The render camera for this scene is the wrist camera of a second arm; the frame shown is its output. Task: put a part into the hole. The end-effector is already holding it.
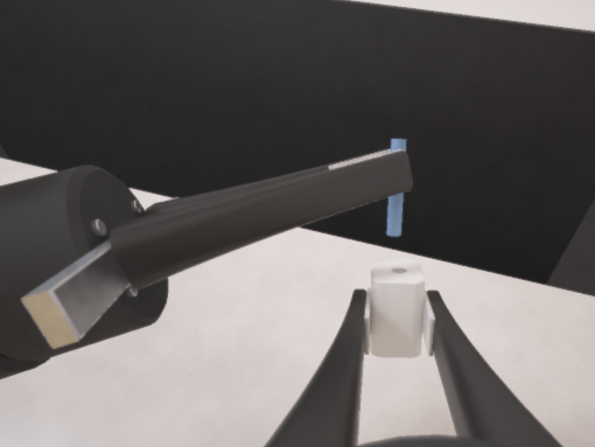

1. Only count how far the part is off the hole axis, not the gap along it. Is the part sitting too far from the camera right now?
Yes

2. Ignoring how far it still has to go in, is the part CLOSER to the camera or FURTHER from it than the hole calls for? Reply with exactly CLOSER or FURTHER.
FURTHER

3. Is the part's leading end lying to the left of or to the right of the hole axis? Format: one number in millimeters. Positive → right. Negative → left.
-2.7

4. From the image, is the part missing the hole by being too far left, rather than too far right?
Yes

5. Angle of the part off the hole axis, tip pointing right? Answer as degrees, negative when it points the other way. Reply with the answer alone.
-1

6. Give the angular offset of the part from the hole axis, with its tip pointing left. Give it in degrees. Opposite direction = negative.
1
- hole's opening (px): (399, 270)
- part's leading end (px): (393, 234)
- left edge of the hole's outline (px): (391, 270)
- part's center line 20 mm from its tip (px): (396, 187)
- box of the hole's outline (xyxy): [391, 267, 407, 273]
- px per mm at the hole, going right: 2.4
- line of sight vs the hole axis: 69°
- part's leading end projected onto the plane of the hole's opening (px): (393, 264)
